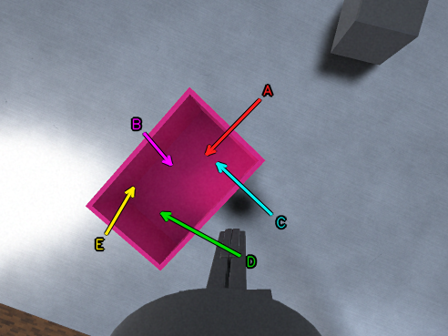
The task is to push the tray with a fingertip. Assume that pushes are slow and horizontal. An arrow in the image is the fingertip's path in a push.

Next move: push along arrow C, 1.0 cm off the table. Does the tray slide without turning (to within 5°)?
No
